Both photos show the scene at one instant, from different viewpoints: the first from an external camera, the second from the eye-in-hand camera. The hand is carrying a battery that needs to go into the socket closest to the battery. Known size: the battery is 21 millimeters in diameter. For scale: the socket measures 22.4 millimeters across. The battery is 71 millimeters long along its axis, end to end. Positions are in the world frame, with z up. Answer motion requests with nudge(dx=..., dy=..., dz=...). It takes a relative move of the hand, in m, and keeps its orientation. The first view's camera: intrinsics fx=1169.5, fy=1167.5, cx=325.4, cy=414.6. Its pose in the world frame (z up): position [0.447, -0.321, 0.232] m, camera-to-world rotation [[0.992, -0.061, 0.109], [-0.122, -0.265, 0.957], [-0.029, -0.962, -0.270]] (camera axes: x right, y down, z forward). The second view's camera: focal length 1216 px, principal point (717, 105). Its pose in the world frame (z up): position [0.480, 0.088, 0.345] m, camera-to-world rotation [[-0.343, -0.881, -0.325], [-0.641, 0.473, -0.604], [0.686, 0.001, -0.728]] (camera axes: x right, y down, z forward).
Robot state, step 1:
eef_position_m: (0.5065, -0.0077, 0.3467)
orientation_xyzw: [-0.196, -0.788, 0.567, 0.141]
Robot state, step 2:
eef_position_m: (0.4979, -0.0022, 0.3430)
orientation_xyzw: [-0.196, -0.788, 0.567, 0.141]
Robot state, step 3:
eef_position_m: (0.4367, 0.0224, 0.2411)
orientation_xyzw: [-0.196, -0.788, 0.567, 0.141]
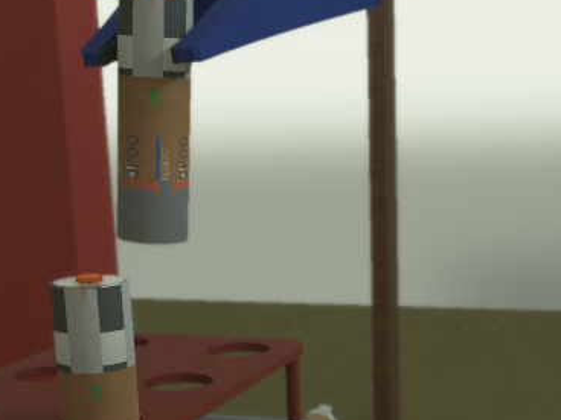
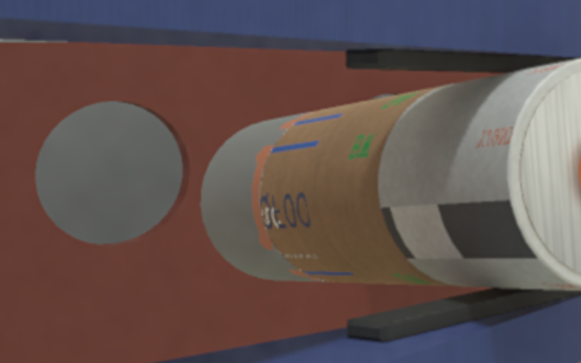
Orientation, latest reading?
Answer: [-0.196, -0.788, 0.567, 0.141]

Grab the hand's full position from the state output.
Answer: (0.4367, 0.0224, 0.2411)

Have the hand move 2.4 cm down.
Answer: nudge(dx=0.0000, dy=0.0000, dz=-0.0240)

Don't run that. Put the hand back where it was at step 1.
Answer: nudge(dx=0.0698, dy=-0.0301, dz=0.1056)
